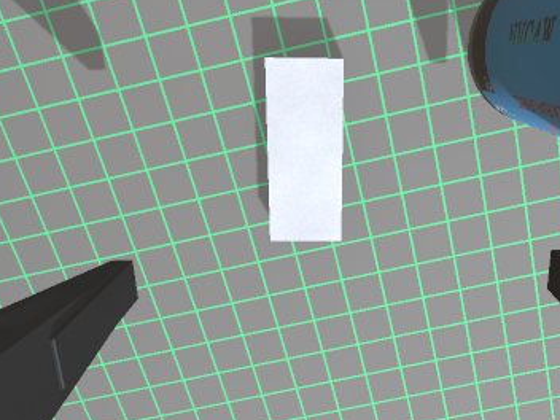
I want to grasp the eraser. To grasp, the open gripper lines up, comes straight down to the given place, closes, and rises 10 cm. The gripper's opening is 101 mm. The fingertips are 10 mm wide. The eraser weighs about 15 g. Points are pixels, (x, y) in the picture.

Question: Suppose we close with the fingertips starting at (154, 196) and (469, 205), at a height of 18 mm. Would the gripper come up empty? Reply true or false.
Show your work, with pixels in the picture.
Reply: Way in: clear.
Between the pads: nothing. They close 5 mm short of it.
Answer: true
